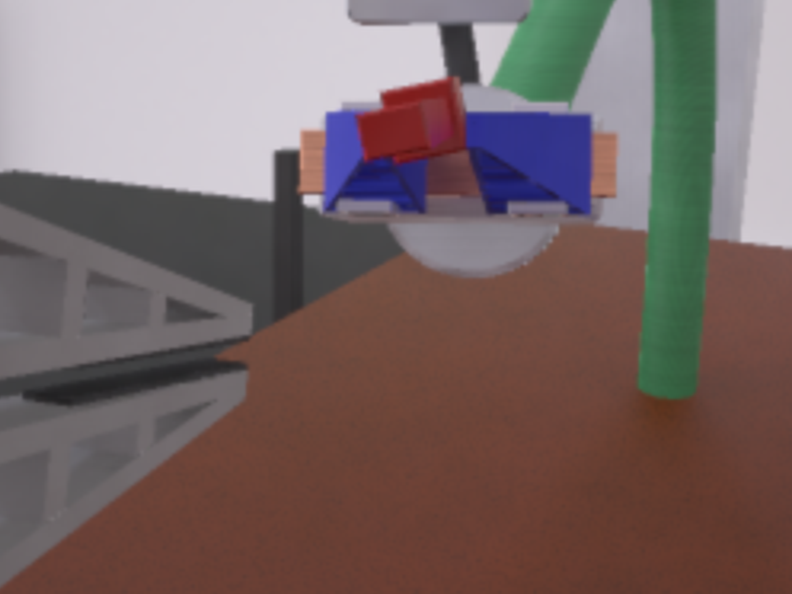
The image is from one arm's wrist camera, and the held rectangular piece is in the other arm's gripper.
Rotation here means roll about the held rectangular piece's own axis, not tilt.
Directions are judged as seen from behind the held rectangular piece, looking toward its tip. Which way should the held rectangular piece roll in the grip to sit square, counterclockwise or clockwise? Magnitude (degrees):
Counterclockwise, 12°
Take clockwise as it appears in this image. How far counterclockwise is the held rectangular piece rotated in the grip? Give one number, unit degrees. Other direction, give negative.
12
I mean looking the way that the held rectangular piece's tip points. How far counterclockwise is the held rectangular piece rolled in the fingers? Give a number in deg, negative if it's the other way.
-12
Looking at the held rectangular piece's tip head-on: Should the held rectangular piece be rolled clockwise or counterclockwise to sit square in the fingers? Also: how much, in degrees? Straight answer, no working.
Clockwise, 12°
